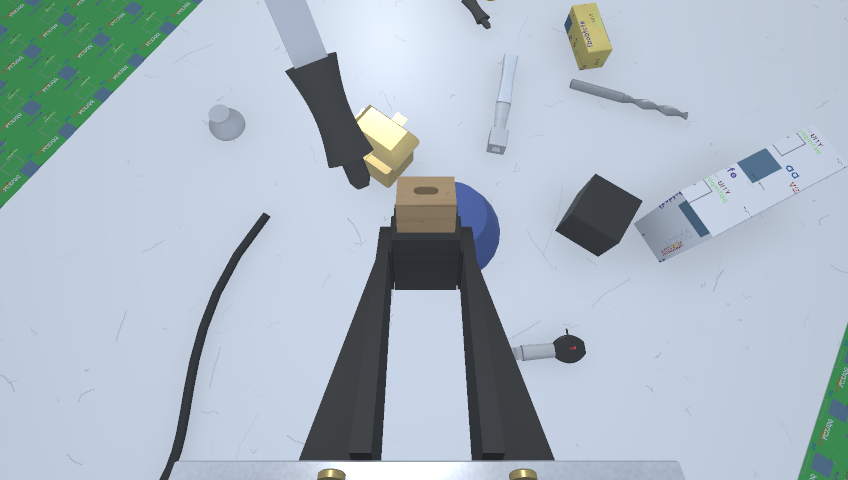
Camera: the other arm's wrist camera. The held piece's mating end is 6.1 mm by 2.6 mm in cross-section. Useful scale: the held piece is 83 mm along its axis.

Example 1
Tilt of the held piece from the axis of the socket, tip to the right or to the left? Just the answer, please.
right

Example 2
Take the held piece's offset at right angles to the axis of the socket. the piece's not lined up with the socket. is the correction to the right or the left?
to the right

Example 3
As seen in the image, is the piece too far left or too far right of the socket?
Too far left

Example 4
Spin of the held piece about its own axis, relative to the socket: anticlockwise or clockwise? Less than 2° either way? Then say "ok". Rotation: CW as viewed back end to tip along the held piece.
anticlockwise

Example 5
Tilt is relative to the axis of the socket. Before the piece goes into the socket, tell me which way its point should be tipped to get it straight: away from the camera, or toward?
Away
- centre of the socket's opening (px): (426, 190)
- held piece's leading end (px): (363, 186)
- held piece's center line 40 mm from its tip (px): (301, 38)
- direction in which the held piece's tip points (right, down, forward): [0.29, 0.80, 0.53]
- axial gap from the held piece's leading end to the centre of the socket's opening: 2 mm
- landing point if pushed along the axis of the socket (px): (363, 191)
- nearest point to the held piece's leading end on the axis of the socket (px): (426, 185)
